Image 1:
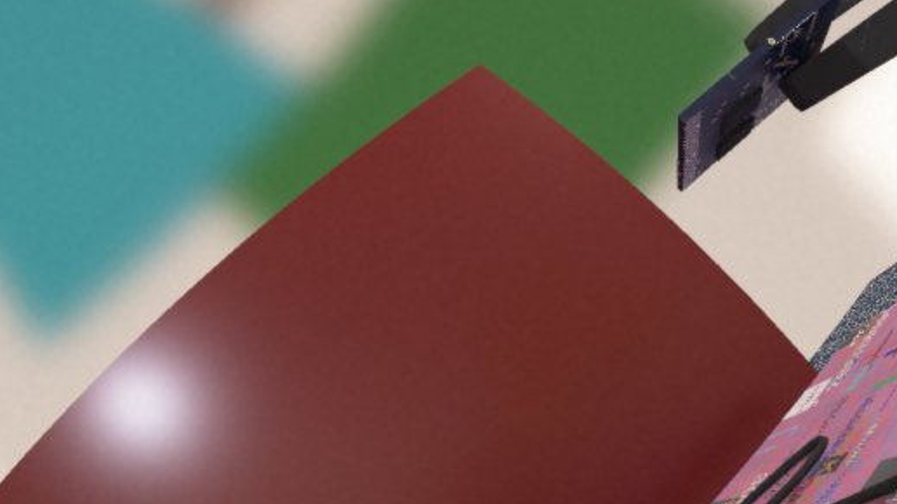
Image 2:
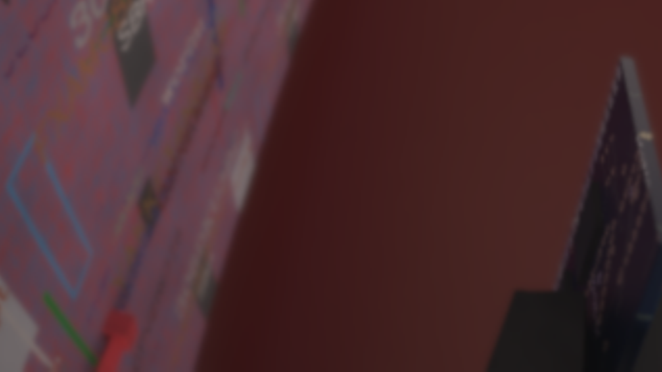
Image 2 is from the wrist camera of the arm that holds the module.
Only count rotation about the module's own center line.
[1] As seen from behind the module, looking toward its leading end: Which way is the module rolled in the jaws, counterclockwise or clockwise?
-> Clockwise
